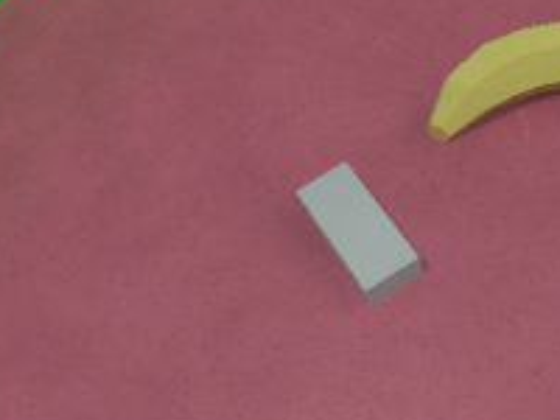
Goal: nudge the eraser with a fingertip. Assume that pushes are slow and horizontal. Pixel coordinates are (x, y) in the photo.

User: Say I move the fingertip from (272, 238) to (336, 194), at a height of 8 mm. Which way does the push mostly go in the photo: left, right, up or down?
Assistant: right

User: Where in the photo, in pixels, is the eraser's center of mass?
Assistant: (358, 231)

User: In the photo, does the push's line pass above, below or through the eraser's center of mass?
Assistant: Above it

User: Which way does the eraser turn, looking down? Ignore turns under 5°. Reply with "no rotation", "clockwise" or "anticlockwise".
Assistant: clockwise
